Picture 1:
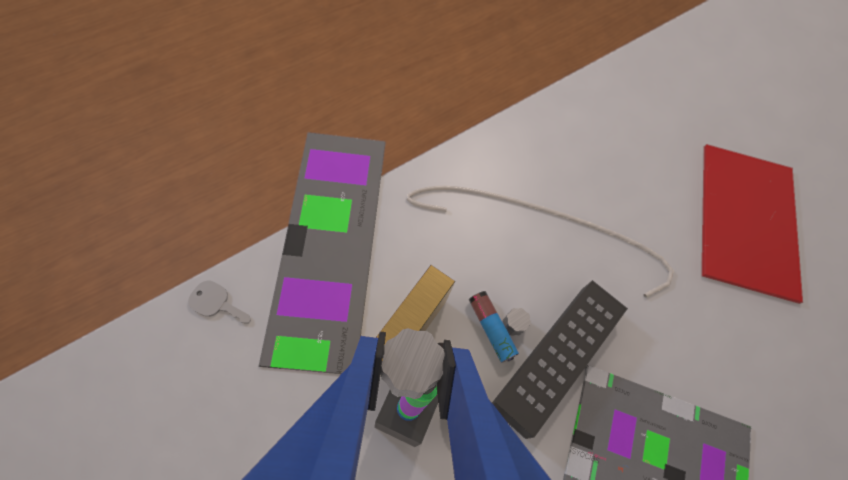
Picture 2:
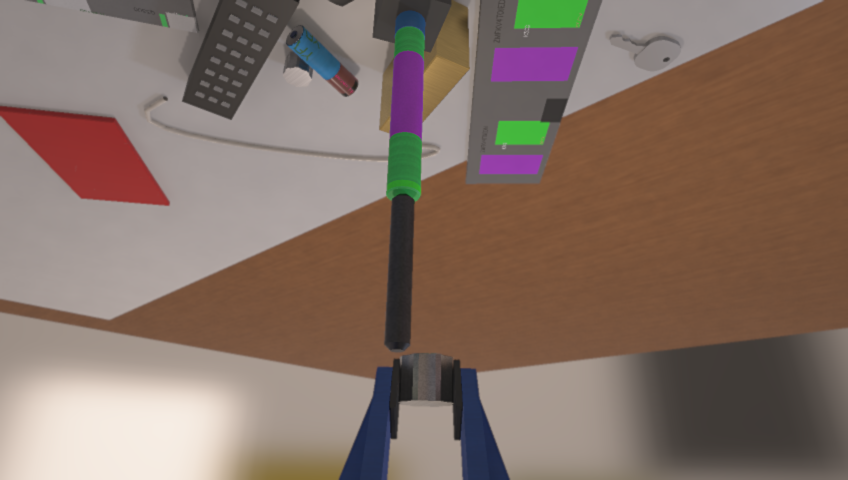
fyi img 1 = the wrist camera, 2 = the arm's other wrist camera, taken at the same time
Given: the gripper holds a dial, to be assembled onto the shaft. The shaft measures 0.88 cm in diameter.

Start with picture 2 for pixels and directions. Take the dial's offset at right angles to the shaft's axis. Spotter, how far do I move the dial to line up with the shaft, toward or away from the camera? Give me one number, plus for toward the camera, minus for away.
-6.3 mm

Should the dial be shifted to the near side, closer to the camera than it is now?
No

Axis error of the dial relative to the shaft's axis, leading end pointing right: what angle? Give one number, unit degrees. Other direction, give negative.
0

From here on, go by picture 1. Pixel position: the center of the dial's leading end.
(409, 368)

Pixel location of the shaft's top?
(442, 355)

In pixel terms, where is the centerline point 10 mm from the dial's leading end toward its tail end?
(412, 362)

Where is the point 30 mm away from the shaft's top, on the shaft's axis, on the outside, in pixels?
(458, 330)

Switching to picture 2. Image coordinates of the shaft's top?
(397, 350)

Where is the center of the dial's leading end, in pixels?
(426, 358)

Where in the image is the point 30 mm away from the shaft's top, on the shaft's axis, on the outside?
(393, 449)

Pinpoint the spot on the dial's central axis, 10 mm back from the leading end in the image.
(426, 391)

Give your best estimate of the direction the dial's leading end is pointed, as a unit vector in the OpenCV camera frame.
[0.02, -0.91, 0.41]

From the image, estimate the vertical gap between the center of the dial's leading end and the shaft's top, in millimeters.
3.4 mm

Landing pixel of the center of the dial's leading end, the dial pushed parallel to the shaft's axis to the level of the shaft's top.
(426, 347)

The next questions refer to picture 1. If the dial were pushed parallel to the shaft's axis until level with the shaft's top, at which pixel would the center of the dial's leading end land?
(408, 370)

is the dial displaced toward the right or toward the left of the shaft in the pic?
toward the left
